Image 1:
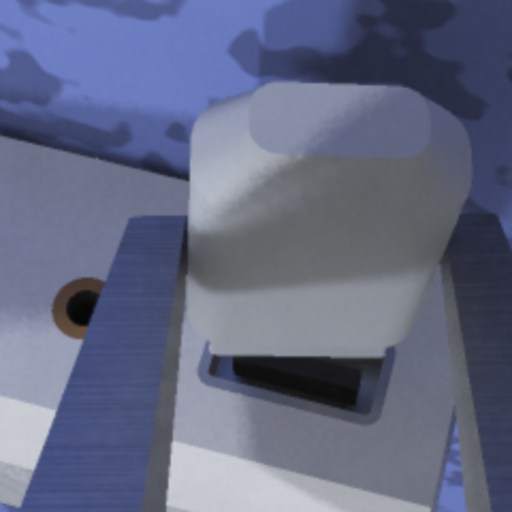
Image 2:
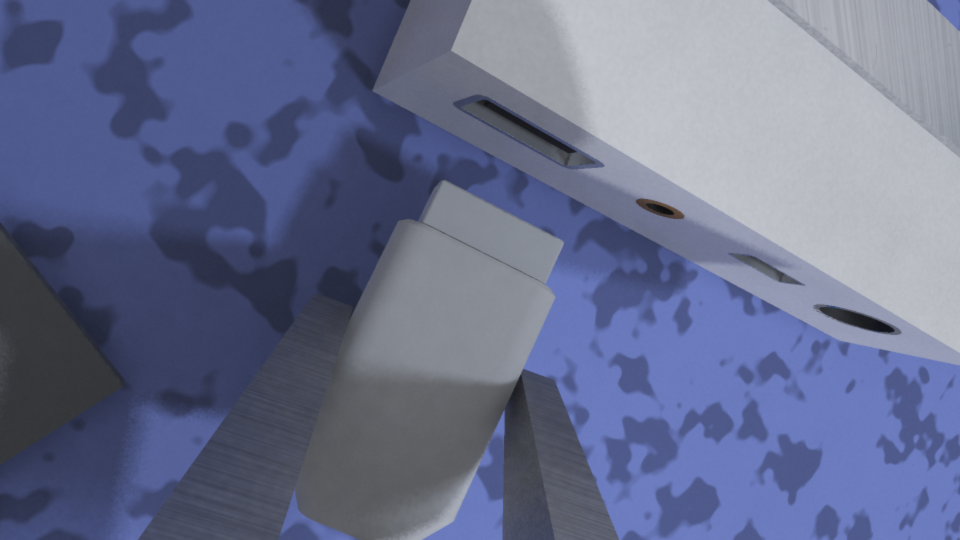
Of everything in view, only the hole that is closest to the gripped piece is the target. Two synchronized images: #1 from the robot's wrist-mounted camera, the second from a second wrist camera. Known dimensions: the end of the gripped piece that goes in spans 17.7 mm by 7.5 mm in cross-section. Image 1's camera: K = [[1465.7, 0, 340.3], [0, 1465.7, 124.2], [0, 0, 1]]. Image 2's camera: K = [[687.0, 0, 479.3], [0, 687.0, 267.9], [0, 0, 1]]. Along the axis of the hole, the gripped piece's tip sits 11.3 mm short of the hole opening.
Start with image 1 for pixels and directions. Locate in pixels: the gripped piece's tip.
(297, 321)
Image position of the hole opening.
(297, 361)
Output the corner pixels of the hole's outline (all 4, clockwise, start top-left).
(227, 308), (386, 348), (369, 416), (206, 375)
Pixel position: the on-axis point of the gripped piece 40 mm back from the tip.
(335, 141)
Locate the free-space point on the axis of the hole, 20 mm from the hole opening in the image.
(299, 289)
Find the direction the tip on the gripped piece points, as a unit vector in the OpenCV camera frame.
[-0.10, 0.47, 0.88]
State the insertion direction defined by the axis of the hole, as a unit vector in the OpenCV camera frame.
[-0.04, 0.49, 0.87]
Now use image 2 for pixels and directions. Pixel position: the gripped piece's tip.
(498, 213)
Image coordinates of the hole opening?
(529, 134)
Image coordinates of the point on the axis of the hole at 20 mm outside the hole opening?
(472, 275)
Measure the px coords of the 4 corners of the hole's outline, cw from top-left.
(459, 106), (485, 98), (598, 163), (566, 165)
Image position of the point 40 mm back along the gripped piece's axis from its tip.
(363, 499)
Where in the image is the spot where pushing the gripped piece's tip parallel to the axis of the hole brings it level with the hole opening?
(529, 135)
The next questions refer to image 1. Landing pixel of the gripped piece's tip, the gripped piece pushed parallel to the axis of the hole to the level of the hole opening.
(295, 360)
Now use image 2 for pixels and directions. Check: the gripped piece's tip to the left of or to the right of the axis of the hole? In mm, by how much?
right, 0.1 mm
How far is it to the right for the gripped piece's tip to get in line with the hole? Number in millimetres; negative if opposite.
-0.1
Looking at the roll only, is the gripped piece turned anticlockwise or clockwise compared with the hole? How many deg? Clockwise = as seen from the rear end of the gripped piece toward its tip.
anticlockwise, 15 degrees
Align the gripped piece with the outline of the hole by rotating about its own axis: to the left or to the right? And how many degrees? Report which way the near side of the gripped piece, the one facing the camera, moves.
right, 15 degrees
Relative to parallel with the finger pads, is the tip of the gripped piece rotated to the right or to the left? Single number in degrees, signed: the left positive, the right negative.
-5
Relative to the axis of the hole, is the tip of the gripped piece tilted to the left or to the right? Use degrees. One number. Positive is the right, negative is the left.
3
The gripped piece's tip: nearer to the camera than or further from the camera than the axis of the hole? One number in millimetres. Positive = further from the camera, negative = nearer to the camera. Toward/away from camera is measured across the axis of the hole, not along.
0.1
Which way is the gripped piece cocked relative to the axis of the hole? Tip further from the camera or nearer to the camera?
further
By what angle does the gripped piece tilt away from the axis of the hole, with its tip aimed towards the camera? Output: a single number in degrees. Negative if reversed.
-2
